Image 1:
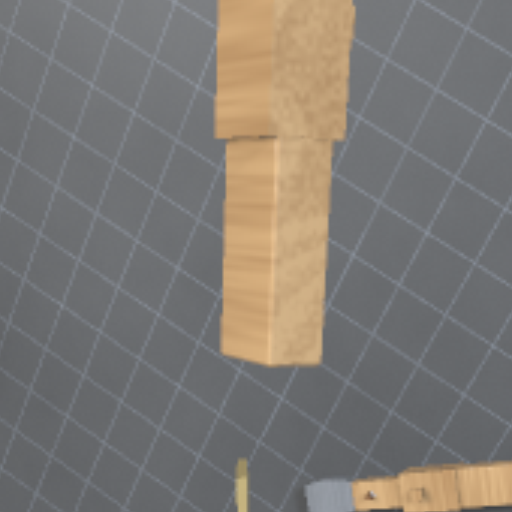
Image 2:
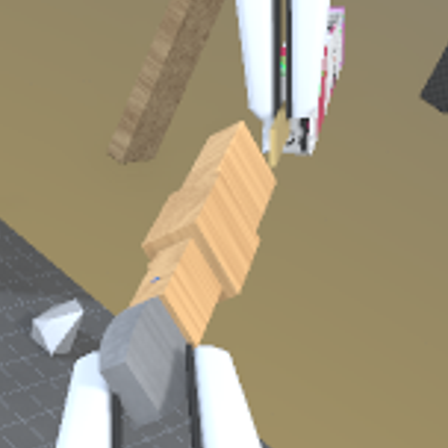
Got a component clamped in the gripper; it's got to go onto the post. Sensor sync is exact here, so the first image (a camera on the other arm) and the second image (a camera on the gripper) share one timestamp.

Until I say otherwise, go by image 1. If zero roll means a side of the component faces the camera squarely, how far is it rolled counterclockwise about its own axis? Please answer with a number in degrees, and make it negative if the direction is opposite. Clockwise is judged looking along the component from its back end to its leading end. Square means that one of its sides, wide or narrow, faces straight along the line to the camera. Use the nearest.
28
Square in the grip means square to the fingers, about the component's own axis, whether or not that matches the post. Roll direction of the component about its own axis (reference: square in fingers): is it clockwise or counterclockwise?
counterclockwise
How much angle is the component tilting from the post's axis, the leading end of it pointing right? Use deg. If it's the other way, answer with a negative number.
-4
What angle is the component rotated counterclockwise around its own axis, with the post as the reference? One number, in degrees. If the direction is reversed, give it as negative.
28
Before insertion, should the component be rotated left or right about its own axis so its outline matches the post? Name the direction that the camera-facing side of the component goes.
left
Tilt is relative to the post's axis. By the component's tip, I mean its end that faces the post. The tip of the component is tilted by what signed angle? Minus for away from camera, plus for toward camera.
+10°
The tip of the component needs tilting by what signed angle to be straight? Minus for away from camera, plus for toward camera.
-10°
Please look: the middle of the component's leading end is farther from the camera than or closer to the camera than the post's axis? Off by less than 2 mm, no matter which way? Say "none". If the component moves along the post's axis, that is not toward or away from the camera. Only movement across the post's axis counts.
none
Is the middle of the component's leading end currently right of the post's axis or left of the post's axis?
right
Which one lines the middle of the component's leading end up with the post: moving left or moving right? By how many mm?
3 mm left
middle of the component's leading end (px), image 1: [269, 360]
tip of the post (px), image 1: [241, 468]
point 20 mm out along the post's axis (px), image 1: [235, 278]
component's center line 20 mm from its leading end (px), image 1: [278, 148]
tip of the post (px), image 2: [272, 148]
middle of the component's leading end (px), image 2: [243, 159]
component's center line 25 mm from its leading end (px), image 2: [209, 230]
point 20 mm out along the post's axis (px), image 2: [258, 178]
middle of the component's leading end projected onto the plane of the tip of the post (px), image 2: [252, 142]
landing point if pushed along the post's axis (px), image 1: [272, 470]
